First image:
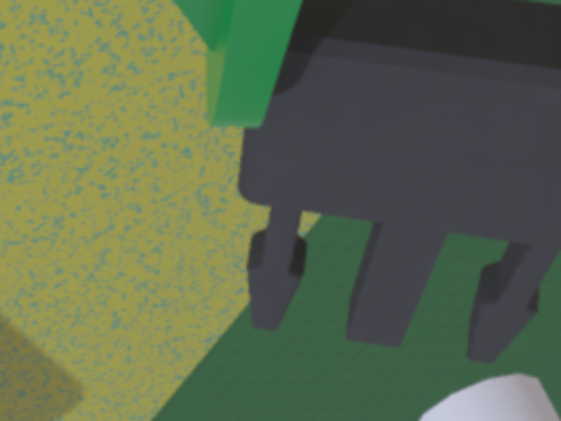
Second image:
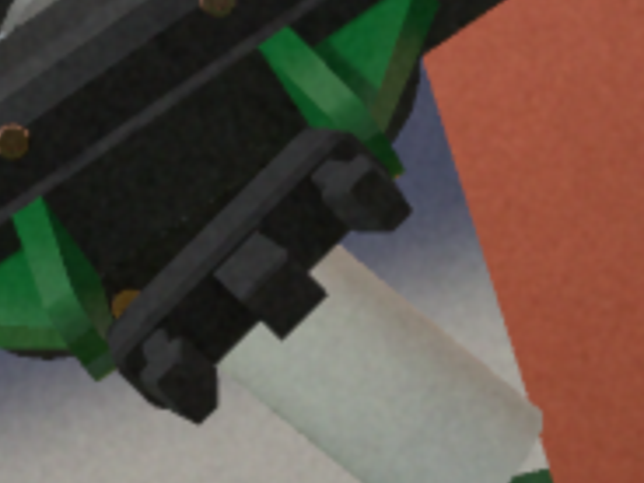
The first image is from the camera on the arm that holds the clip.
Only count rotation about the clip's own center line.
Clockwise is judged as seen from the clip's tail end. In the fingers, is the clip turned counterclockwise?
no
